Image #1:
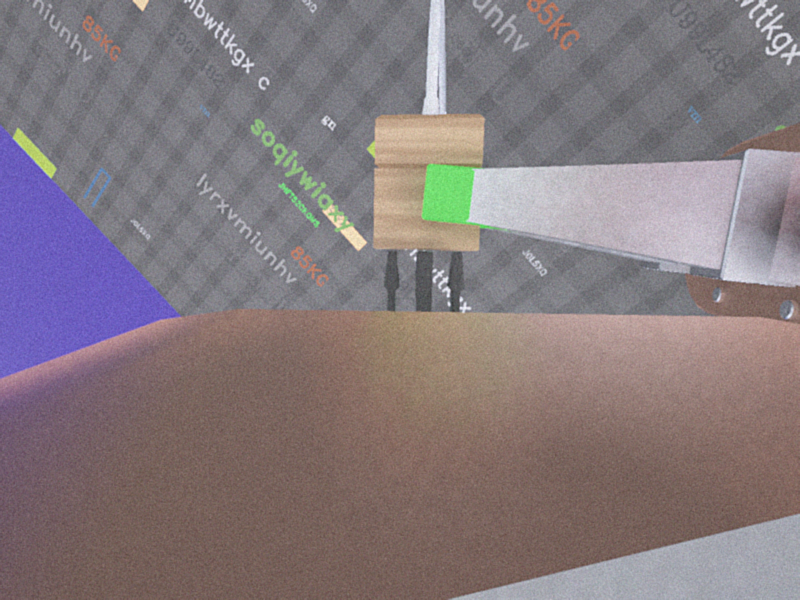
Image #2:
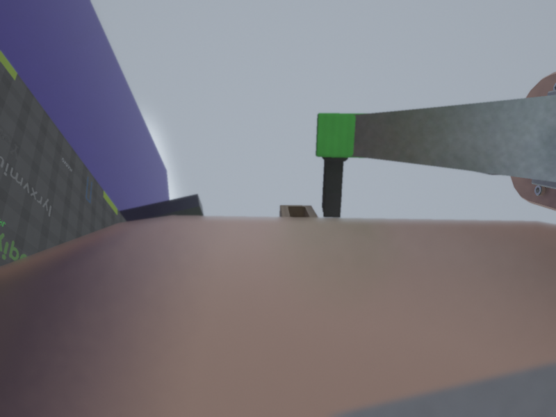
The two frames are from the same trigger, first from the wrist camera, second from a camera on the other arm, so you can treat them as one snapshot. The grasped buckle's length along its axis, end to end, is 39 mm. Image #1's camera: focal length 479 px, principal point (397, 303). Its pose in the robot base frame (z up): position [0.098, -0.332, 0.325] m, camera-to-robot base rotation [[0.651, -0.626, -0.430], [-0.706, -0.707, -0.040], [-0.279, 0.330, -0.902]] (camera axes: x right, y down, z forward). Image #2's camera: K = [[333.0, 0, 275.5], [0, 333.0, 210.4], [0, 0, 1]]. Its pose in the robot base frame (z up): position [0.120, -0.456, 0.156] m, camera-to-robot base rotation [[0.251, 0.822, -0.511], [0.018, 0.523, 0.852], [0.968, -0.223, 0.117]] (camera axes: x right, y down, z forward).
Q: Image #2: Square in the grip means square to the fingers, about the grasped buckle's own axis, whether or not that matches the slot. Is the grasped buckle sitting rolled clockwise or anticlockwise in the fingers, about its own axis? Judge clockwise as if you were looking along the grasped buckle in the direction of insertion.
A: Anticlockwise
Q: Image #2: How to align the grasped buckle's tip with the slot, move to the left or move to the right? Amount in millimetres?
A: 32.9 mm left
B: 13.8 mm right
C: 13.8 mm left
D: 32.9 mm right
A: C
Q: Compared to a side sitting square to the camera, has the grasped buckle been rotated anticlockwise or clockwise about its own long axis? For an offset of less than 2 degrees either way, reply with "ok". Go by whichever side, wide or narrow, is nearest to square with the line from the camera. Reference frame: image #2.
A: Anticlockwise
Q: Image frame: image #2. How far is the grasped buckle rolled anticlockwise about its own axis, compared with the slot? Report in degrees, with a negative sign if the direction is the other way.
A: -7
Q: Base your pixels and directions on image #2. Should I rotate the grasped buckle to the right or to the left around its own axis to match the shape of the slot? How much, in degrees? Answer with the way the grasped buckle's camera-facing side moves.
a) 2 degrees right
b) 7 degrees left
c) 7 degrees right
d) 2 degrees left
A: c
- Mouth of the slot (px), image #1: (427, 249)
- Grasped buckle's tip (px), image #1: (424, 250)
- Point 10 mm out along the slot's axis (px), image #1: (426, 281)
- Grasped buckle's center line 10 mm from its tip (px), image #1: (423, 285)
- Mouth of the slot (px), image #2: (298, 211)
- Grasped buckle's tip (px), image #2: (330, 212)
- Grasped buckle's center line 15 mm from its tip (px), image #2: (332, 177)
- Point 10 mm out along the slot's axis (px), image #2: (299, 188)
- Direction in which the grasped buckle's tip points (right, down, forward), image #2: [-0.02, 0.98, 0.21]
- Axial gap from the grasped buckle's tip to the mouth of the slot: 0.1 mm
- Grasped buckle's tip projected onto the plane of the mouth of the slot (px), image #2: (330, 212)
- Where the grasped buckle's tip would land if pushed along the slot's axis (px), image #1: (424, 250)
